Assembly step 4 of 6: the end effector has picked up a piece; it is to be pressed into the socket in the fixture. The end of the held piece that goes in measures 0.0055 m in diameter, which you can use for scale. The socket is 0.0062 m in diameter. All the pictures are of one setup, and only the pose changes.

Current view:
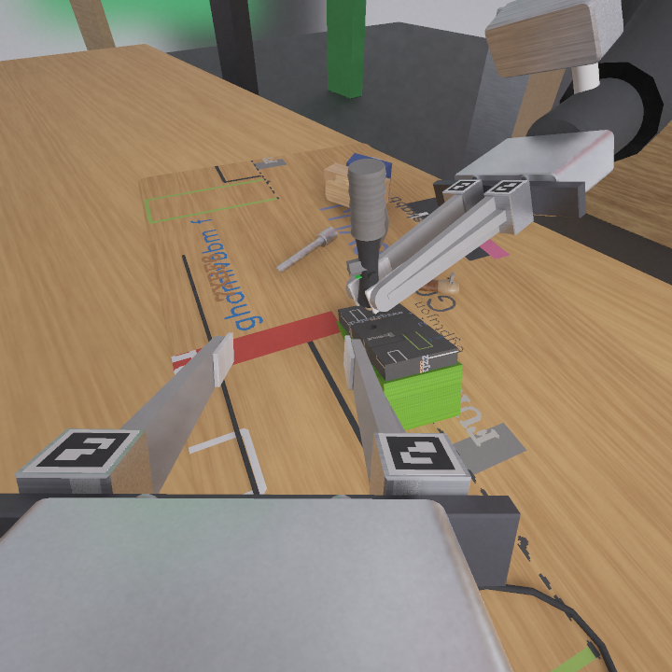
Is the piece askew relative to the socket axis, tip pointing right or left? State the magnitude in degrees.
left, 2°

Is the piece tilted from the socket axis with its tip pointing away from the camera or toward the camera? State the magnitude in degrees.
away, 21°

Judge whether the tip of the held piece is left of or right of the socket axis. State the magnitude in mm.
0 mm

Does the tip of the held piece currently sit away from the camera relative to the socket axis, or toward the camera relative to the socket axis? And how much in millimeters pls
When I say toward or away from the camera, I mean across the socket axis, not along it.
away, 2 mm
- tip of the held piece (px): (369, 307)
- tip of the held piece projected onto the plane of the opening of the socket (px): (371, 325)

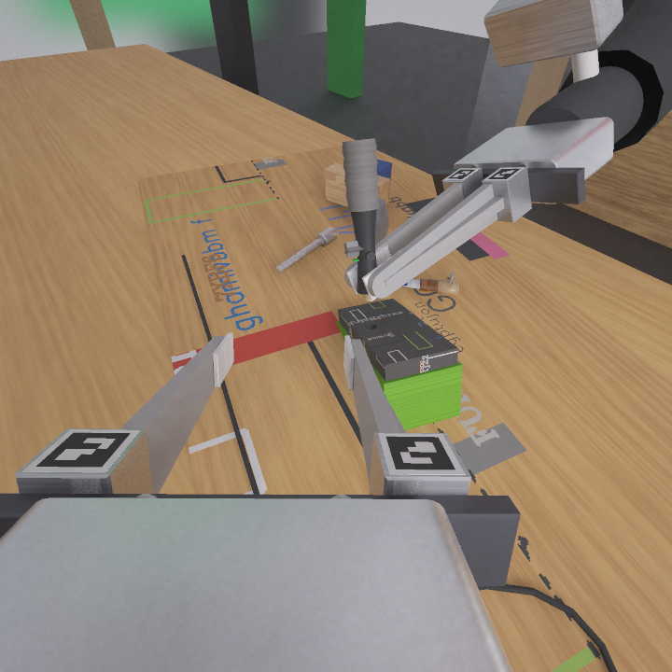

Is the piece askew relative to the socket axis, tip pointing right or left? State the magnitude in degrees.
0°

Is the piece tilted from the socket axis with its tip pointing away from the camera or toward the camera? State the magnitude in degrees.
0°

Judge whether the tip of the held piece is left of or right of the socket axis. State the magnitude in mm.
0 mm

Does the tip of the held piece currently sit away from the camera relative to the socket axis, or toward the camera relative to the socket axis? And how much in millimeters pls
0 mm
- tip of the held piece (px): (369, 299)
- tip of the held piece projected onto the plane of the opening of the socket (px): (371, 327)

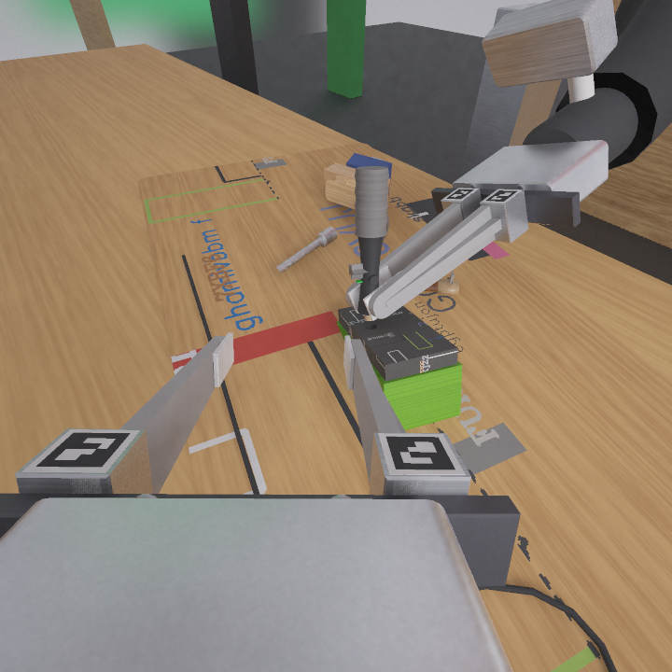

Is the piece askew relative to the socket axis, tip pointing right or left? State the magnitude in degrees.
left, 5°

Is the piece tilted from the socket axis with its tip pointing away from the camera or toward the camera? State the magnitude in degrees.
away, 3°

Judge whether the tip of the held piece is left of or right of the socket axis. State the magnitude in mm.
left, 1 mm

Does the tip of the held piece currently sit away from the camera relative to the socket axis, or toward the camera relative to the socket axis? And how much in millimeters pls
away, 1 mm
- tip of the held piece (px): (369, 319)
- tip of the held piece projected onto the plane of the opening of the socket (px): (369, 326)

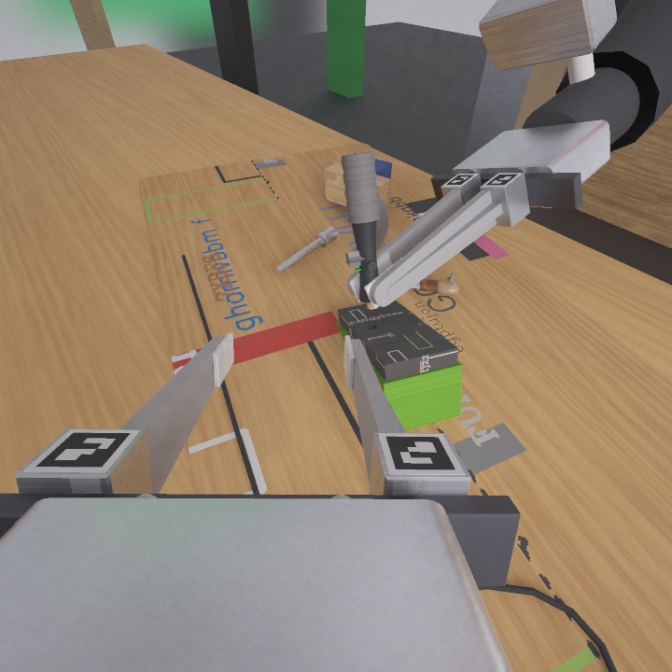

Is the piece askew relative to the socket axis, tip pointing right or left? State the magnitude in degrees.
right, 2°

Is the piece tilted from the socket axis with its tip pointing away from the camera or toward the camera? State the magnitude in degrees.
away, 1°

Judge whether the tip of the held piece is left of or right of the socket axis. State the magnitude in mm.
right, 1 mm

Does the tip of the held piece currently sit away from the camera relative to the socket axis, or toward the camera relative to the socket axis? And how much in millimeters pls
away, 3 mm
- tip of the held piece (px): (372, 307)
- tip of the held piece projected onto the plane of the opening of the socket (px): (373, 325)

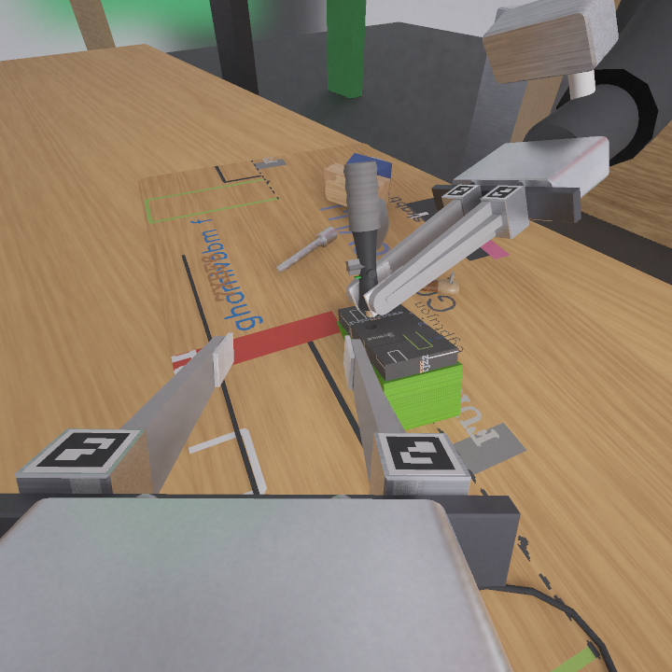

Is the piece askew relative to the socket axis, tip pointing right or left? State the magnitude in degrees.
0°

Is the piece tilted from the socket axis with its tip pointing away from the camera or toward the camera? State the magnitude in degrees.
0°

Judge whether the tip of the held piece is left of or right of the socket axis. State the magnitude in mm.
0 mm

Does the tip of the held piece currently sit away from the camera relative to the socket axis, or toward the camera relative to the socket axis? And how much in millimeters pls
away, 1 mm
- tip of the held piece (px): (370, 315)
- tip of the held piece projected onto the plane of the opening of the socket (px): (371, 326)
